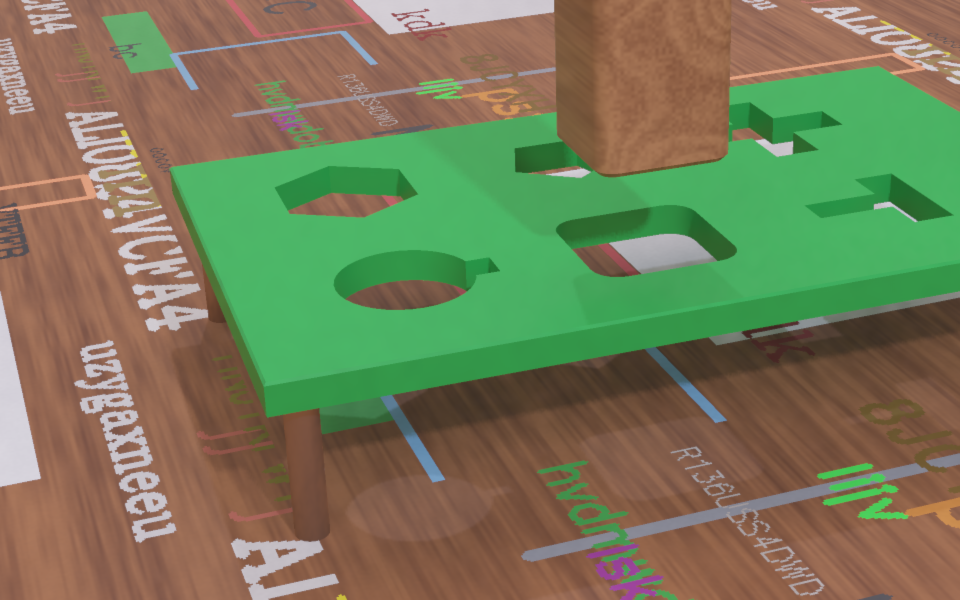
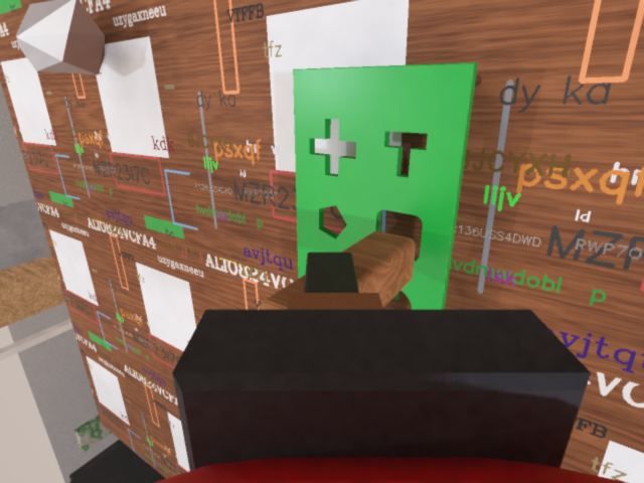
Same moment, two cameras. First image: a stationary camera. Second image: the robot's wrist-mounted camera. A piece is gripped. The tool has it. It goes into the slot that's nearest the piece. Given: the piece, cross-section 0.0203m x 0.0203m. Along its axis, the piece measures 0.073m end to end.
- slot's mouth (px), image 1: (644, 239)
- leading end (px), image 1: (640, 148)
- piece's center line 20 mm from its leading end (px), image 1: (641, 13)
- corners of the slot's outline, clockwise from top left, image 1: (547, 223), (684, 201), (746, 256), (601, 281)
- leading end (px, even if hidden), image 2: (392, 255)
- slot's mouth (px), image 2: (397, 235)
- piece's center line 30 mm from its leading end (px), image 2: (358, 282)
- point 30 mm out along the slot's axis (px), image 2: (367, 257)
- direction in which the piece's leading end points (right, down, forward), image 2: [0.56, -0.30, 0.77]
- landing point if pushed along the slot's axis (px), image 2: (407, 243)
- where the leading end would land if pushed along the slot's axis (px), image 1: (640, 255)
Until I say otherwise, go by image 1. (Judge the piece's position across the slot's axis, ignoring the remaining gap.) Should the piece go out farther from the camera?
Yes
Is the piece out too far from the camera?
No
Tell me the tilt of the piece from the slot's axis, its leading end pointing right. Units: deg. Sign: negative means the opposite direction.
0
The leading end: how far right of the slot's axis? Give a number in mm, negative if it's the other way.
-1
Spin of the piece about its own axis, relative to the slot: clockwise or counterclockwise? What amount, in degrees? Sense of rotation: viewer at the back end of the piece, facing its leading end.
0 degrees
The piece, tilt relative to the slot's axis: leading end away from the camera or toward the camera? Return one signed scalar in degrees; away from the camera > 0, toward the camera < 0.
0
